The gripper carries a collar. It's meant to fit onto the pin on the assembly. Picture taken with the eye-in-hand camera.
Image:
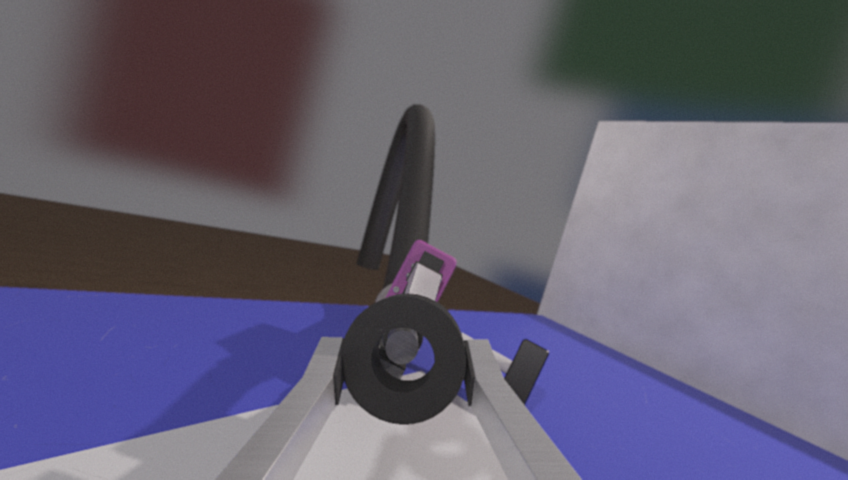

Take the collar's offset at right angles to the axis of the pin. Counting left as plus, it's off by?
-2 mm

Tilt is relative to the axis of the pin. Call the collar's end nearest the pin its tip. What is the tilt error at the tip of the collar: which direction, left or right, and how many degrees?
Right, 7°

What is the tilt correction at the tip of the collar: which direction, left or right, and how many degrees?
Left, 7°
